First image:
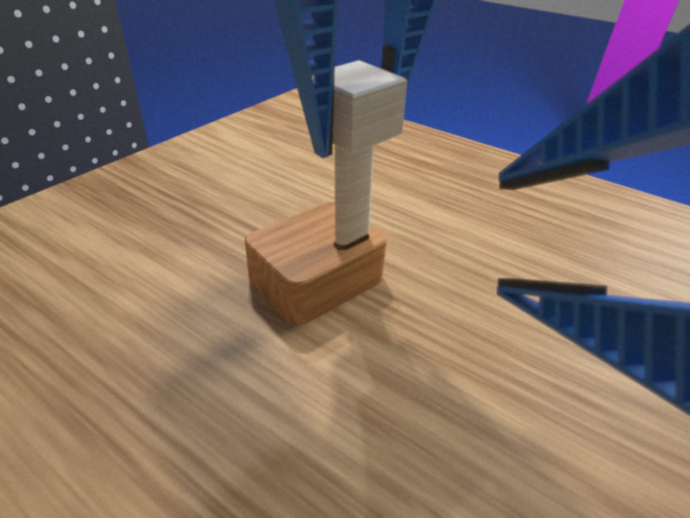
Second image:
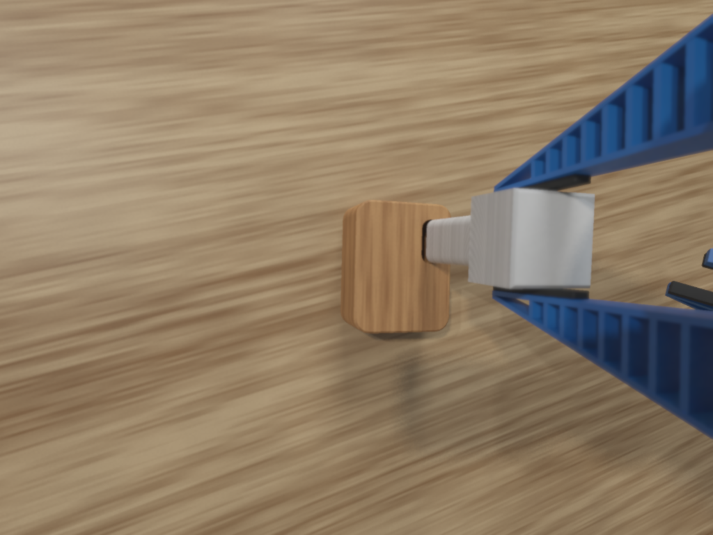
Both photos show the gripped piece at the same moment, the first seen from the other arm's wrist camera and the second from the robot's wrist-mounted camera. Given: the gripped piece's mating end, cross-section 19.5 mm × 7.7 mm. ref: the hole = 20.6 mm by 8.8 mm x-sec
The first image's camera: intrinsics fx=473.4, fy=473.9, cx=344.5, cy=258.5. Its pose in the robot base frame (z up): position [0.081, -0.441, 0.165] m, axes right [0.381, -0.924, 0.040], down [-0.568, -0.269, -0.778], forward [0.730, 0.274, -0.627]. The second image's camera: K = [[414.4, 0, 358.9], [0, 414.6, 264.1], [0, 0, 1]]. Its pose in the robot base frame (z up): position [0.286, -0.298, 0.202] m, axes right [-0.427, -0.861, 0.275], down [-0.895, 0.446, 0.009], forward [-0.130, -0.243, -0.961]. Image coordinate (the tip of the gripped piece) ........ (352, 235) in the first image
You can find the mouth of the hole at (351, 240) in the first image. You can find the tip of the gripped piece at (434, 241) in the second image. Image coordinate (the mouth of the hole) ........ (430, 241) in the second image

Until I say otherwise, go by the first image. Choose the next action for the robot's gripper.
It's lined up and straight, so slide it straight in.
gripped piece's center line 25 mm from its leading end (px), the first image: (353, 190)
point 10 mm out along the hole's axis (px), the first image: (352, 223)
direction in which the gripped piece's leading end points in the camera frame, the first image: [-0.01, 0.76, 0.65]
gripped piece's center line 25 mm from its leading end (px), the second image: (462, 241)
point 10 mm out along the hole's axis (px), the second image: (440, 240)
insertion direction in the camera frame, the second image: [-0.28, -0.01, 0.96]
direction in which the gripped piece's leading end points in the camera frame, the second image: [-0.27, -0.05, 0.96]
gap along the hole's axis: 3.4 mm
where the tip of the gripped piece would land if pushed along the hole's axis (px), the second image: (430, 241)
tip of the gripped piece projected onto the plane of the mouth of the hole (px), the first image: (352, 240)
